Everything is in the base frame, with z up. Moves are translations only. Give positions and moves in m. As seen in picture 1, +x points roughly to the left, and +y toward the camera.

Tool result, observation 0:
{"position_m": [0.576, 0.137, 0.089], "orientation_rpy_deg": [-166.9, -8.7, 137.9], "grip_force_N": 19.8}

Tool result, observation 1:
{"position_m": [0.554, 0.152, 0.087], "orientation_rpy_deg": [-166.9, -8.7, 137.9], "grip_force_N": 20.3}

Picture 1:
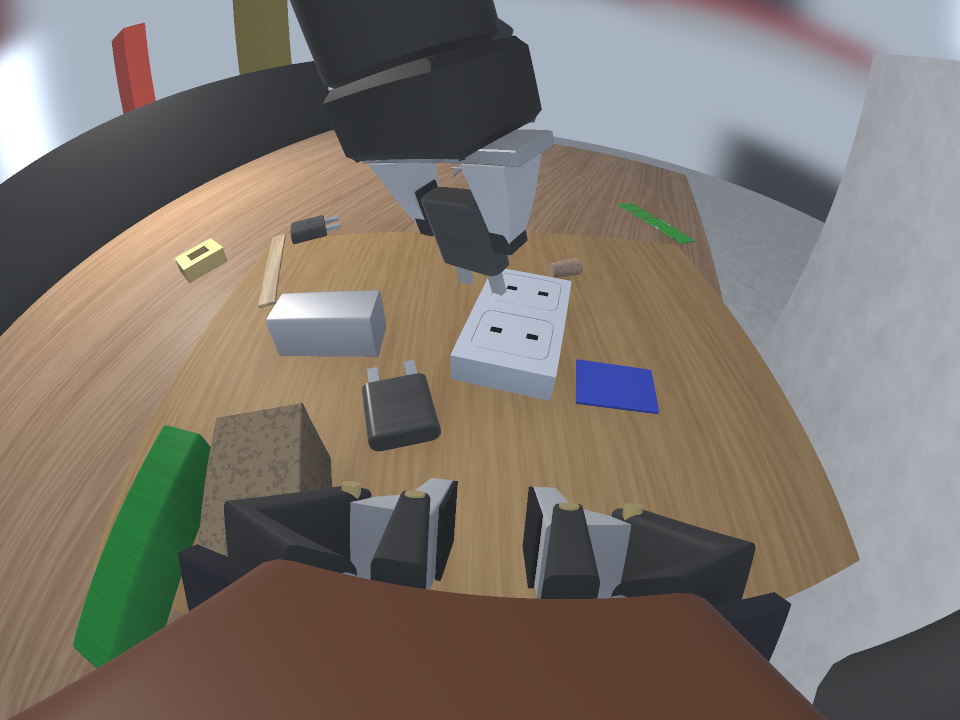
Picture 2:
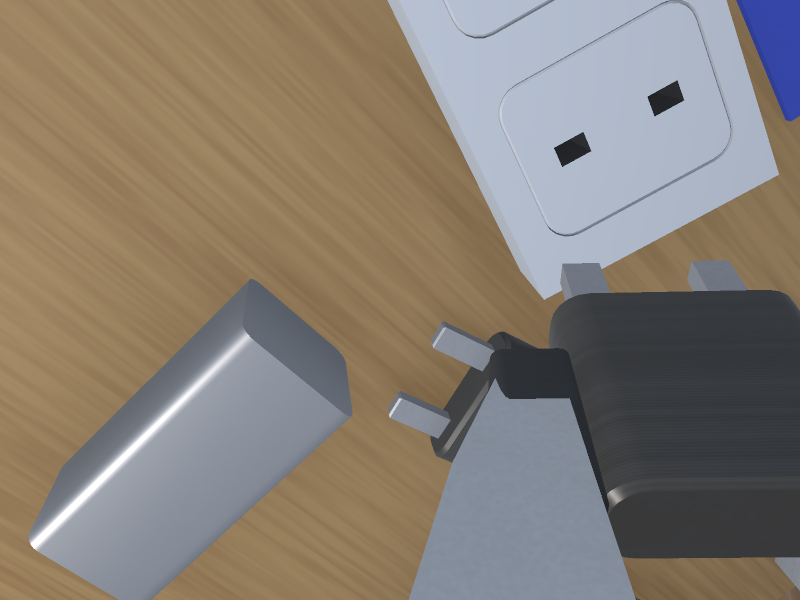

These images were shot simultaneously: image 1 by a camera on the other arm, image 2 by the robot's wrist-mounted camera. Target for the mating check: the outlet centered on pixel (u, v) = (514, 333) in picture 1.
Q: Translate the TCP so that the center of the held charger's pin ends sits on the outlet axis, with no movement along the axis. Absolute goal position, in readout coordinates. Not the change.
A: [0.534, 0.145, 0.087]
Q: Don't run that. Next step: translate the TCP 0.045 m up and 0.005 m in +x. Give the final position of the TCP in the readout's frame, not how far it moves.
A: [0.559, 0.152, 0.132]
